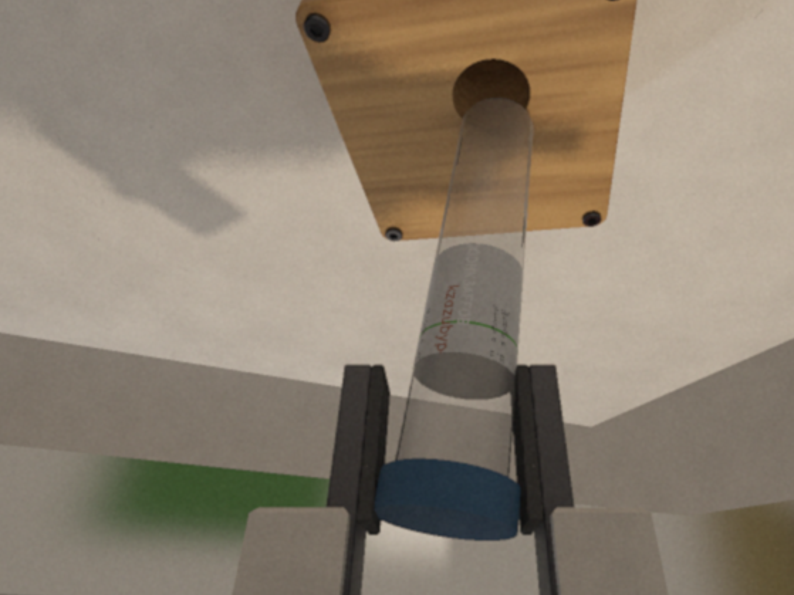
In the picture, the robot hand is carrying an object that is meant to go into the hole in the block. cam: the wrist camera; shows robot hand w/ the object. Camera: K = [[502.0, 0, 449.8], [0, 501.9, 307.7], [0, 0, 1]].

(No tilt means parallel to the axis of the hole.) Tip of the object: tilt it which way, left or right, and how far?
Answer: 5° to the left
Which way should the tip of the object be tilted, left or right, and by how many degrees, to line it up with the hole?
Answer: Left, 5 degrees
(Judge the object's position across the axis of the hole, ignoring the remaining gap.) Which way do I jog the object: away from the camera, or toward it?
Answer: toward
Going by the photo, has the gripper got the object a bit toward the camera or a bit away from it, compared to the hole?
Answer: A bit away from the camera, 8.5 mm.
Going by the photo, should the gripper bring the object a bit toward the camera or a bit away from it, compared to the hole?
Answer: A bit toward the camera, 8.5 mm.
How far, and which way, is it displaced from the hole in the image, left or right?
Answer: 1.6 mm right
